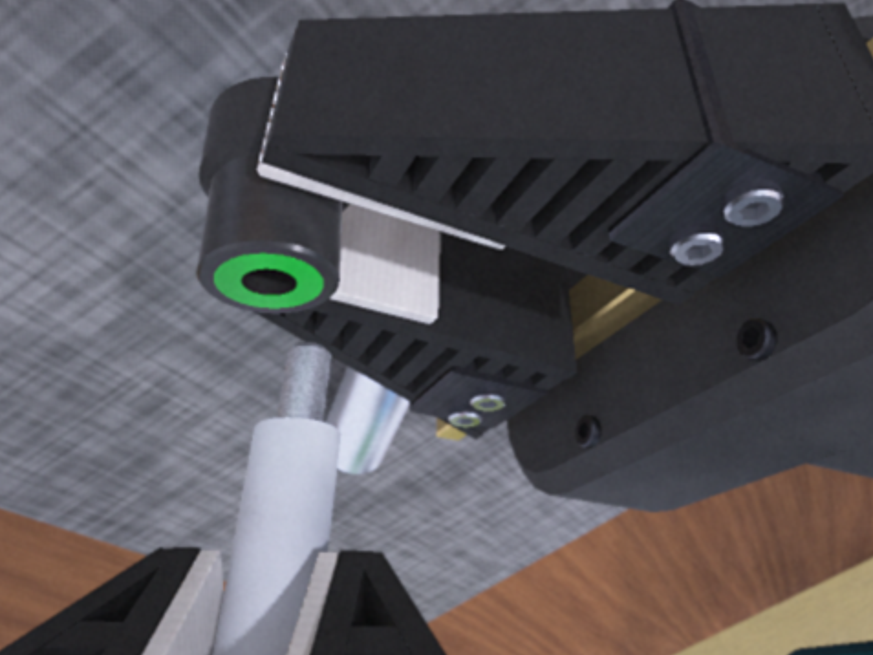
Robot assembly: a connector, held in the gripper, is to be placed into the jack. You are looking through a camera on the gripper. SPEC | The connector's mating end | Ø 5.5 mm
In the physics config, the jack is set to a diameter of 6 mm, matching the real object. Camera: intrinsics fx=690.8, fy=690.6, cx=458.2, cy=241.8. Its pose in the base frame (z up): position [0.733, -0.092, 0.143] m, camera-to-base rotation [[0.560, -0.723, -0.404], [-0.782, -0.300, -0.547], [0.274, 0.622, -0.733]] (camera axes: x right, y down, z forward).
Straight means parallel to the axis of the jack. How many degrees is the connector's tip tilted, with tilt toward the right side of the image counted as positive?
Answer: 5°
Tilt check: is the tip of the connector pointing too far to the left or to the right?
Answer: right
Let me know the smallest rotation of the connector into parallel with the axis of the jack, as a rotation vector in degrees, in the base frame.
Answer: [4, 3, 1]
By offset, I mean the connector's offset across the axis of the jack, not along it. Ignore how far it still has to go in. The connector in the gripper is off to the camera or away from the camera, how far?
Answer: Away from the camera, 16 mm.
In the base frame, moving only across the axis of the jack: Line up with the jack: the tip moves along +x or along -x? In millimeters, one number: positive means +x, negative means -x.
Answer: 11
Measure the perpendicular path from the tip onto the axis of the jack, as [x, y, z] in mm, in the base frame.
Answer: [11.5, 11.6, 4.2]
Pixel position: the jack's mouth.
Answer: [269, 282]
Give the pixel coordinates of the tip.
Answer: [310, 348]
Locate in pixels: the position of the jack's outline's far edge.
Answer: [269, 295]
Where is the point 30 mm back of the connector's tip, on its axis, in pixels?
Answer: [271, 609]
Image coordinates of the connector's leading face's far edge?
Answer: [309, 354]
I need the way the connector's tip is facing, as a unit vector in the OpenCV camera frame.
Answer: [0.02, -0.83, 0.55]
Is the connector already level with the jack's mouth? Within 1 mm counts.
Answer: Yes
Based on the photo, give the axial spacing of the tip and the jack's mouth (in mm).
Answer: 0 mm
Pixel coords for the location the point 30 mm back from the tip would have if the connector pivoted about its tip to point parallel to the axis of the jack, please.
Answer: [296, 608]
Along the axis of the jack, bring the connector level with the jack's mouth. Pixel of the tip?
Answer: [310, 346]
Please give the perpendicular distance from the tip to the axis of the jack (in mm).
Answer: 17 mm
